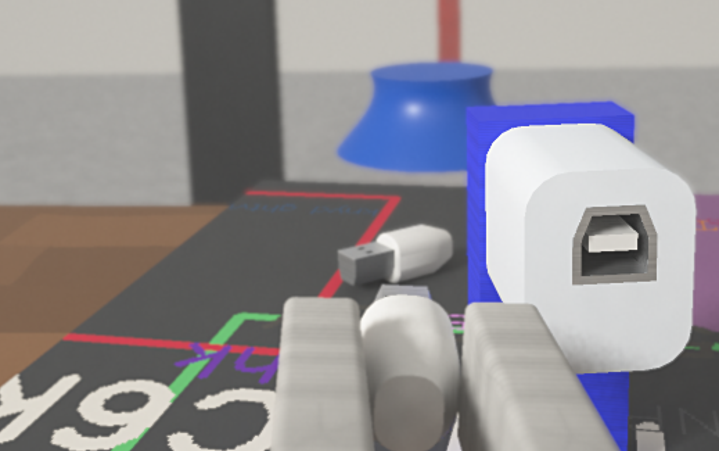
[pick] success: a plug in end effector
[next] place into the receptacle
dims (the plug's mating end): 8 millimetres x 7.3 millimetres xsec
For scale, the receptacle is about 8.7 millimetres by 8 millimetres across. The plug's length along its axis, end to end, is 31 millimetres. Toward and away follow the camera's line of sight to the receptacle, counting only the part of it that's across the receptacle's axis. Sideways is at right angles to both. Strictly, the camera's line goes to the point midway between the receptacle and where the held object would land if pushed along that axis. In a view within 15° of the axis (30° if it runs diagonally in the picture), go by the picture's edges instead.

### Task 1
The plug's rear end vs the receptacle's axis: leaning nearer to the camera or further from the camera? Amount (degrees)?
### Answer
Nearer, 6°

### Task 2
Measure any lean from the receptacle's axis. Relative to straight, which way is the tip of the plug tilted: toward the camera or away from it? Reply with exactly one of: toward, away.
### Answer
away

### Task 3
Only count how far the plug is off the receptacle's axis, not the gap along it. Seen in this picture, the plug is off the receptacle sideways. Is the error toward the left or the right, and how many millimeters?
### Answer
Toward the left, 27.5 mm

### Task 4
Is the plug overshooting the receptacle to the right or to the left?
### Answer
left

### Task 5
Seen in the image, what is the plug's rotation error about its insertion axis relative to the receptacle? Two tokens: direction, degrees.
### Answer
clockwise 4

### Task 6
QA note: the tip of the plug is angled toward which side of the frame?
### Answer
Right

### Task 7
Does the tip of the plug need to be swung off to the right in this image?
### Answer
No.
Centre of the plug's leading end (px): (403, 313)
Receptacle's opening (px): (614, 244)
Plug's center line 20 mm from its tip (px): (406, 373)
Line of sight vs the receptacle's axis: 25°
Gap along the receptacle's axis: 3.0 mm
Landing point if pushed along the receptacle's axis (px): (400, 304)
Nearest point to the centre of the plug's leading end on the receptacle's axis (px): (622, 252)
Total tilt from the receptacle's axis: 7°
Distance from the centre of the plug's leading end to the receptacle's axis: 28.4 mm
